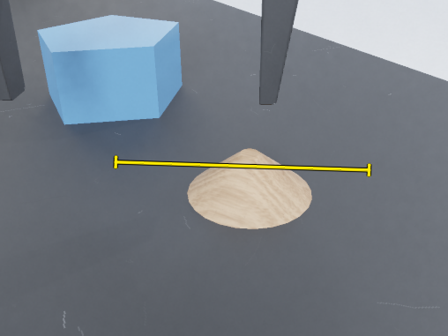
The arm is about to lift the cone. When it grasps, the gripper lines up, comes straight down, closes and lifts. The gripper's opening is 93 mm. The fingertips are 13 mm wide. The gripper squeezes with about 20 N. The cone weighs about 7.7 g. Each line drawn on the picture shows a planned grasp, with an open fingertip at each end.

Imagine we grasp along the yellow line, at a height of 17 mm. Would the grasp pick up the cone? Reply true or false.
false
